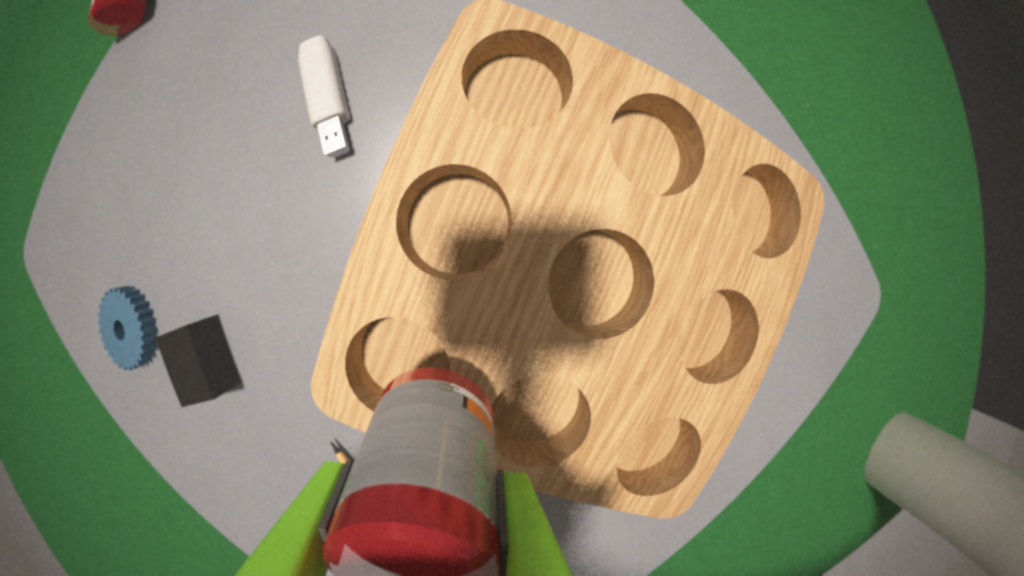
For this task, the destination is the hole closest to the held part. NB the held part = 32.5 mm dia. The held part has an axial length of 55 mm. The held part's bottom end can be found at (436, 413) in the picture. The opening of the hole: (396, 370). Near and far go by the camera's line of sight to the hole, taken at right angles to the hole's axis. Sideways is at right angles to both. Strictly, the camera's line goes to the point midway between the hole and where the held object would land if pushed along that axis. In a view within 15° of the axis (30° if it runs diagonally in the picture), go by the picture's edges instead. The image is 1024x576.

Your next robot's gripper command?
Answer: Swing the held part's back end 4° to the left and 10° toward the viewer, pivoting on its leading end. Shift the held part 15.8 mm to the left and 1.5 mm toward the viewer. Then push it straight in.
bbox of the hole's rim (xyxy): [345, 316, 450, 419]
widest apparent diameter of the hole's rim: 109 px
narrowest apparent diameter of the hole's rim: 99 px
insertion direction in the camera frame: [-0.07, -0.13, 0.99]
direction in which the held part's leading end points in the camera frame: [-0.06, -0.31, 0.95]
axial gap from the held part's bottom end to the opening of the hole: 14.0 mm
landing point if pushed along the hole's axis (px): (440, 394)
